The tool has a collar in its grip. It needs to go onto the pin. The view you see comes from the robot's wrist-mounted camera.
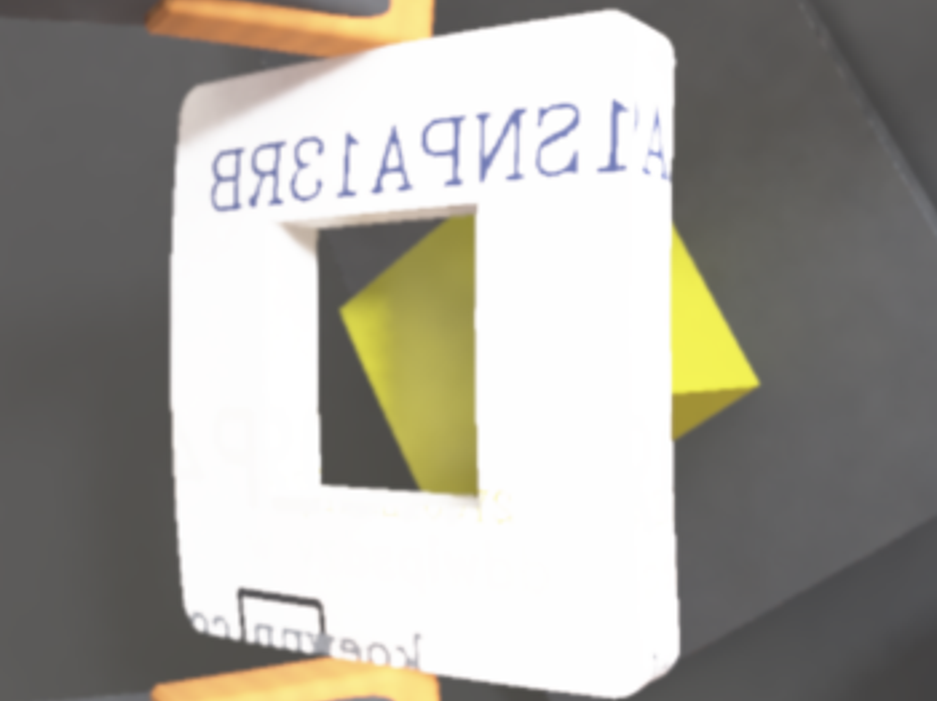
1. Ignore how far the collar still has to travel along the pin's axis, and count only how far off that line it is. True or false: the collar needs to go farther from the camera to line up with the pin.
False
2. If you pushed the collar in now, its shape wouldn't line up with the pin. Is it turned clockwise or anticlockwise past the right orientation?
It's turned clockwise past it.
